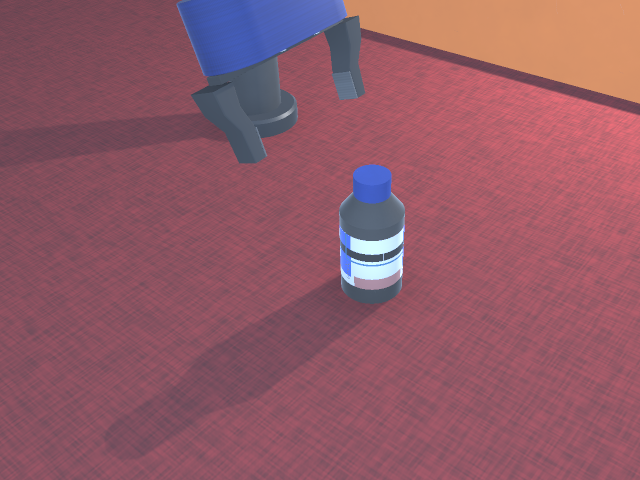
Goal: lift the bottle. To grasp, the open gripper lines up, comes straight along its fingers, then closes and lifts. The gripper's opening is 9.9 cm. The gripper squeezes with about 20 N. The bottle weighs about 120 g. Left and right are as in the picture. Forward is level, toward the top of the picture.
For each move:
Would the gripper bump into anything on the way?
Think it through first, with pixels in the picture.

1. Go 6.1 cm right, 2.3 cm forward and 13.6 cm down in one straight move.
Path of the gripper's tip: (306, 126) to (386, 253)
Height above the table: 14.4 cm to 0.8 cm
After 11.2 cm, the body of the gripper hits the bottle at (357, 168).
Answer: Yes.
